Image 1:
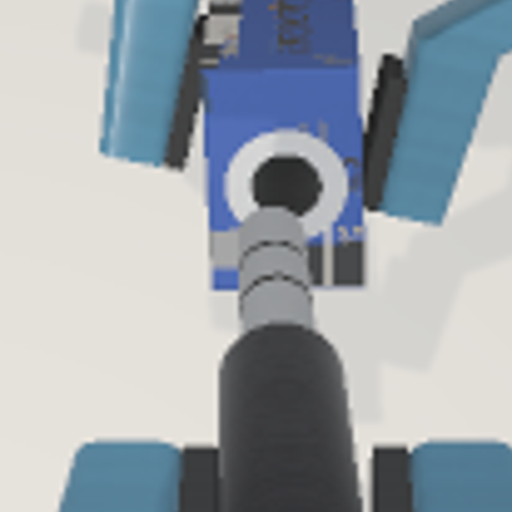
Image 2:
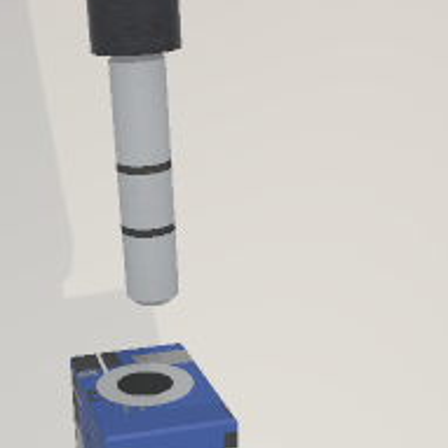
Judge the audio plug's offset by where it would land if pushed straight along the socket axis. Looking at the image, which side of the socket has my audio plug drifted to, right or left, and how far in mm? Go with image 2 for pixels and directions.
Right, 1 mm
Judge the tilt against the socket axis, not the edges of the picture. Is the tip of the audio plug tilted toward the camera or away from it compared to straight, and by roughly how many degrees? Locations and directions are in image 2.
Away from the camera, 2.2°
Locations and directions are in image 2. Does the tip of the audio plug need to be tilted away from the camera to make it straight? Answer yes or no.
no
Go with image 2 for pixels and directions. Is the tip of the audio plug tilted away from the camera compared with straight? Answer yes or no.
yes
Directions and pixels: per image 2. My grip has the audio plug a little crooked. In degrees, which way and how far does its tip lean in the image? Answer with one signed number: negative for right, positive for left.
-1.7°
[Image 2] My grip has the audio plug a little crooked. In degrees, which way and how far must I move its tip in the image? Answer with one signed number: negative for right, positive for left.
1.7°
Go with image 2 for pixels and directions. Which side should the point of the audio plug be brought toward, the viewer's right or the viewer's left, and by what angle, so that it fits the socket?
The viewer's left, 1.7°
